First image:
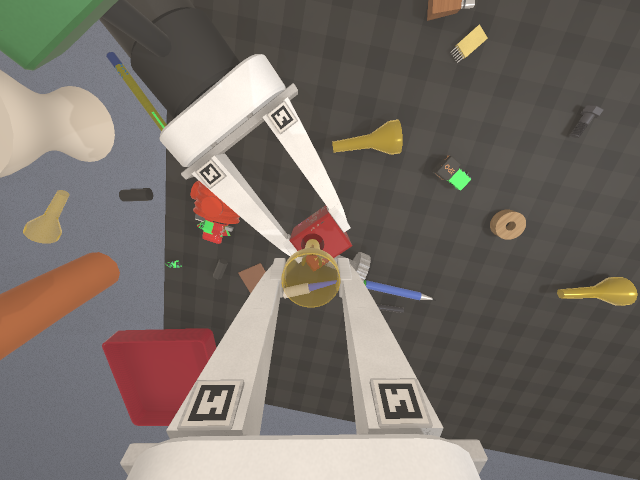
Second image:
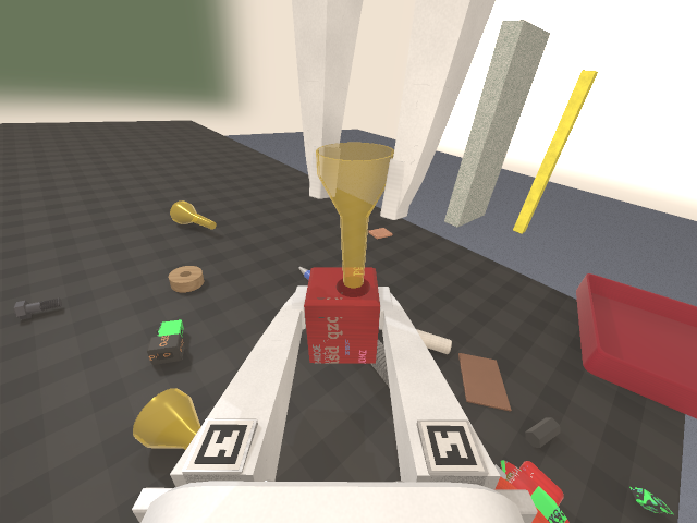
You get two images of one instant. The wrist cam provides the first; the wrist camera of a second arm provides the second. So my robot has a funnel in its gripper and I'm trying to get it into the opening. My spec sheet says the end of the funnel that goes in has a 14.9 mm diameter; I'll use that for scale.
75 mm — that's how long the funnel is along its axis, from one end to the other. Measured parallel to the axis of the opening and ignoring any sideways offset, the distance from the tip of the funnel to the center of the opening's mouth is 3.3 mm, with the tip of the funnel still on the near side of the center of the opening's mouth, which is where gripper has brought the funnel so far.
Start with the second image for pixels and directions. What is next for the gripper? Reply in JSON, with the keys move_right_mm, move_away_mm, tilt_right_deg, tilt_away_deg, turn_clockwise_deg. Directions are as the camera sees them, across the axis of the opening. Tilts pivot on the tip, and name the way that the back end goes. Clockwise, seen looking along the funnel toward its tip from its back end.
{"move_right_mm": 0.0, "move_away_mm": 0.0, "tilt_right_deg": 0, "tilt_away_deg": 0, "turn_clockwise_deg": 0}
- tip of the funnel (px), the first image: [312, 245]
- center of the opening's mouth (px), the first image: [312, 244]
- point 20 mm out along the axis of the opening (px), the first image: [312, 251]
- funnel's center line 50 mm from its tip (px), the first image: [311, 266]
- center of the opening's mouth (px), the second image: [353, 286]
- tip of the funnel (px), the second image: [353, 281]
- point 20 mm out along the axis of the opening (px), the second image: [353, 258]
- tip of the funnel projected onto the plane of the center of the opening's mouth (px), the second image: [353, 286]
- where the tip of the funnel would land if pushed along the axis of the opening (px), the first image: [312, 244]
